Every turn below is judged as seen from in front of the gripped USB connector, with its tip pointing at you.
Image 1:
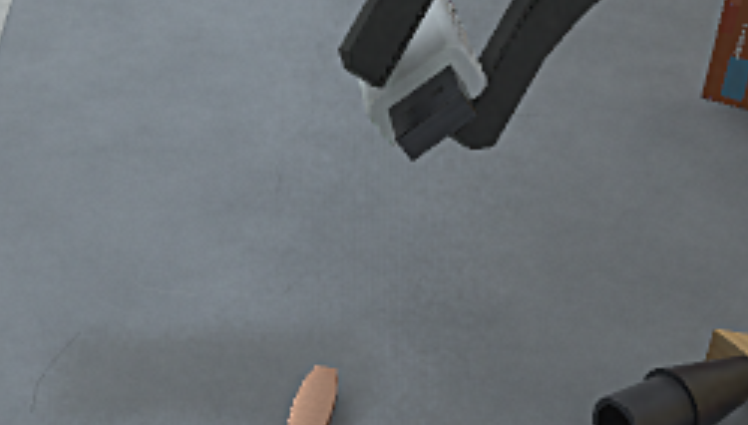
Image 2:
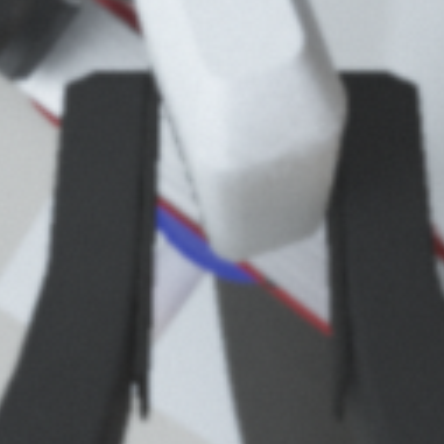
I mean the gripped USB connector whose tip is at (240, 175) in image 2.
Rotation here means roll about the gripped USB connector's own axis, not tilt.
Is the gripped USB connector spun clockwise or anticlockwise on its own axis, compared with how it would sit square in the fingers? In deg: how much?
Clockwise, 18.9°
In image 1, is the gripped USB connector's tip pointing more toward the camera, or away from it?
Toward
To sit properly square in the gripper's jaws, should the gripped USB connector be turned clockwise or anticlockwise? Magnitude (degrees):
Anticlockwise, 18.9°
